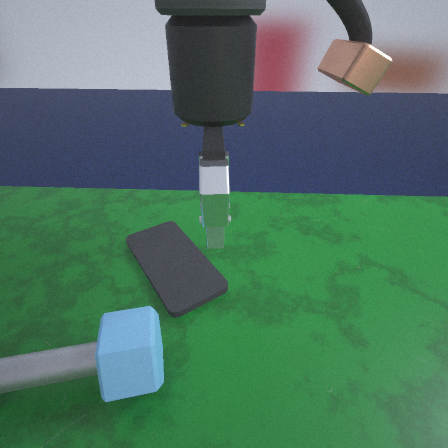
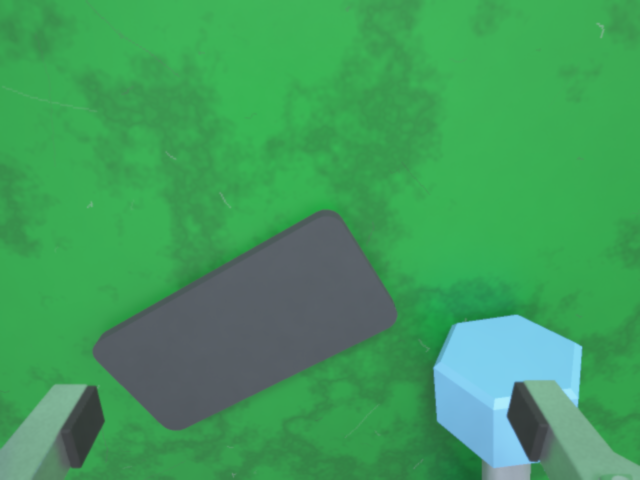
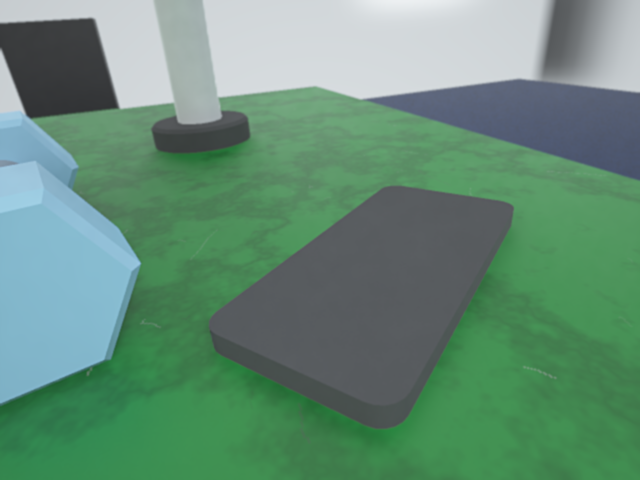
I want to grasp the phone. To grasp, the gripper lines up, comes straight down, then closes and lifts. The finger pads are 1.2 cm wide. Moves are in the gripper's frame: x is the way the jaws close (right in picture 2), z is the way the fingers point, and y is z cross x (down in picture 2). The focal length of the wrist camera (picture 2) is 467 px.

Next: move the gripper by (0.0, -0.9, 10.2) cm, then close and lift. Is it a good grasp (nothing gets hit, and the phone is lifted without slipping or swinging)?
No.

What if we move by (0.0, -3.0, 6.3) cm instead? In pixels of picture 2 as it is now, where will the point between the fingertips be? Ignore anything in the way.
(307, 208)

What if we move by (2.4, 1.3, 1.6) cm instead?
(385, 393)

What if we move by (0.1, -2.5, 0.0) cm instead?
(311, 322)

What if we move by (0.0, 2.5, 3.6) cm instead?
(307, 380)
